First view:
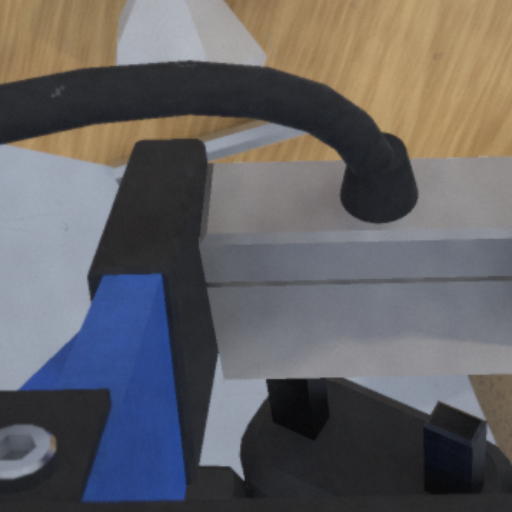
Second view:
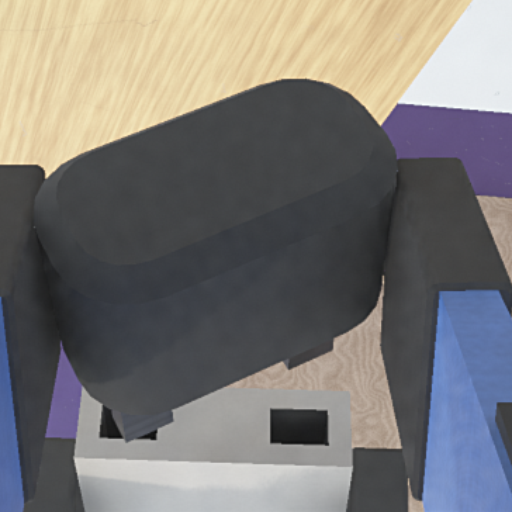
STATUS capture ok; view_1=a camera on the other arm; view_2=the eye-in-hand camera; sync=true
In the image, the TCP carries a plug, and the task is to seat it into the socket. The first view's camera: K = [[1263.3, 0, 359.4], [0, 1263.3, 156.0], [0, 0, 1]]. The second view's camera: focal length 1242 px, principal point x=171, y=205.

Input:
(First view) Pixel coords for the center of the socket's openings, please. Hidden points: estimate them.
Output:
x=382, y=335
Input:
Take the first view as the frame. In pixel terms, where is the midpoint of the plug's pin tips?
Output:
x=371, y=385
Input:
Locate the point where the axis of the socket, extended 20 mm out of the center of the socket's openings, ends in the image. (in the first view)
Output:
x=384, y=430
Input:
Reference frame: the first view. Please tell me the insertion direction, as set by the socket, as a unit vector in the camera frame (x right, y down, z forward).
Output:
[-0.03, -0.69, -0.72]
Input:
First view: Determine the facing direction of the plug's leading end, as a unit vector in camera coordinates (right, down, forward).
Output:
[-0.04, -0.70, -0.71]
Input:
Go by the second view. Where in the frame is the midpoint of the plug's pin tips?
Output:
x=224, y=385
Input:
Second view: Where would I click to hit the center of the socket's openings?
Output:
x=213, y=424
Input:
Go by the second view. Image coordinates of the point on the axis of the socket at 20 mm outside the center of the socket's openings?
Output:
x=211, y=338
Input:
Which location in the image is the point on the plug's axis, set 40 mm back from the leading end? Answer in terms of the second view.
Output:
x=215, y=174
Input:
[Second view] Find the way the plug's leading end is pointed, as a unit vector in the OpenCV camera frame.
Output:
[0.05, 0.63, 0.78]
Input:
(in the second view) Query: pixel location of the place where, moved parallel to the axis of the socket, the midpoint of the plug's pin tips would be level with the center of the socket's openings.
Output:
x=224, y=425
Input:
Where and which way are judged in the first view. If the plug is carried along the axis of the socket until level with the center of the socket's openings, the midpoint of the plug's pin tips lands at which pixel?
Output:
x=369, y=336
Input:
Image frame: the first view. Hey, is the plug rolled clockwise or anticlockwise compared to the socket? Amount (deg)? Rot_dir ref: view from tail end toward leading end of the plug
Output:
Anticlockwise, 28.6°
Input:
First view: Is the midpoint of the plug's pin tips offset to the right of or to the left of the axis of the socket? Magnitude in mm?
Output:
Left, 1.4 mm
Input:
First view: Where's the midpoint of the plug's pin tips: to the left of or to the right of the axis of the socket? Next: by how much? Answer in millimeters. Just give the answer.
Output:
Left, 1.4 mm
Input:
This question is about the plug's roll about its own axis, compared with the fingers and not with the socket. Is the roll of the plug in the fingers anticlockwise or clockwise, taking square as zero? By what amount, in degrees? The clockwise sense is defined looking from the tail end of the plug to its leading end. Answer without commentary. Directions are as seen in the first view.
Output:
Anticlockwise, 26.0°
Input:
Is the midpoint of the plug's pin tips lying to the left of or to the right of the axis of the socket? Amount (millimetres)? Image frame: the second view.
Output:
Right, 1.4 mm
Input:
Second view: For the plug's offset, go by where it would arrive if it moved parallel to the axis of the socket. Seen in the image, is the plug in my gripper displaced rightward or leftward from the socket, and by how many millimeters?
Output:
Rightward, 1.4 mm
